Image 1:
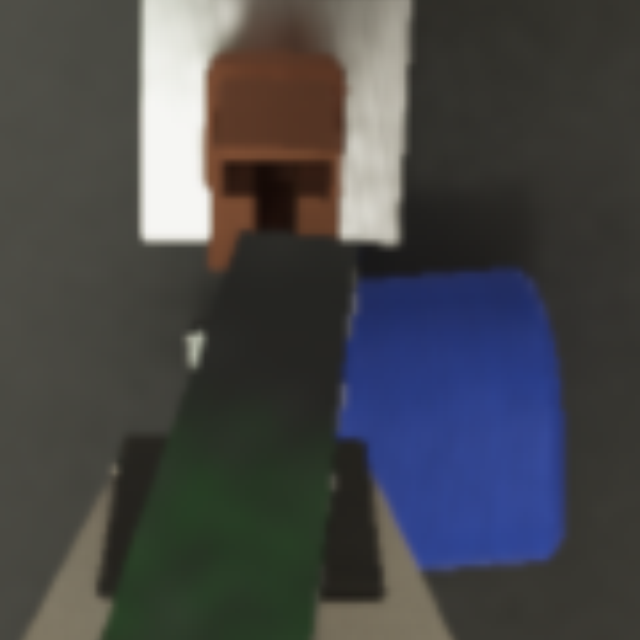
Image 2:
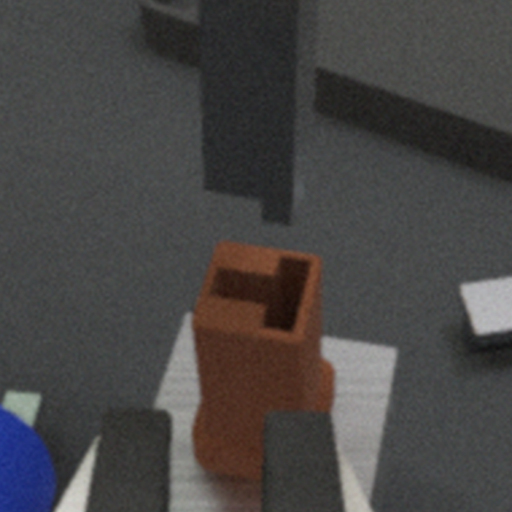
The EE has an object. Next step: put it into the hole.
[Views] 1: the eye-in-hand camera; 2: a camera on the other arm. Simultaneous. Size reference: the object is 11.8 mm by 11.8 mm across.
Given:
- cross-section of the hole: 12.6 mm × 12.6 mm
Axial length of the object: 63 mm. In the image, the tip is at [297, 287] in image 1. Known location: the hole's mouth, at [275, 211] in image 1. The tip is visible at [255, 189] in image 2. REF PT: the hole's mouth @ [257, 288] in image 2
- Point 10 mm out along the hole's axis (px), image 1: [276, 247]
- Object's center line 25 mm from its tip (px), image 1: [270, 416]
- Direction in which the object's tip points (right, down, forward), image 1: [0.08, -0.28, 0.96]
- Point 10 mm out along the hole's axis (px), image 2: [254, 239]
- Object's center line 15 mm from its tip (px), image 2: [255, 89]
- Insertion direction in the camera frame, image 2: [0.03, 0.73, 0.68]
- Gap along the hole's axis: 21.7 mm
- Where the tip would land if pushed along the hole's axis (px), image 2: [261, 301]
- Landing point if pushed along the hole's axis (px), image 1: [293, 204]
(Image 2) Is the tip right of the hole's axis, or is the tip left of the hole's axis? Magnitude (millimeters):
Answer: 0.4 mm right
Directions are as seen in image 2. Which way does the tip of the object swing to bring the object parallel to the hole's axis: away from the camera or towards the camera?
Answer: Away
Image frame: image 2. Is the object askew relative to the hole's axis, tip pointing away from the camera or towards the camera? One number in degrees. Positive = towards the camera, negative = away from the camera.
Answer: 6
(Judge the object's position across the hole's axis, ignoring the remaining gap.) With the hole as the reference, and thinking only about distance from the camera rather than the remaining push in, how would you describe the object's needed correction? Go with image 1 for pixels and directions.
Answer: Further from the camera
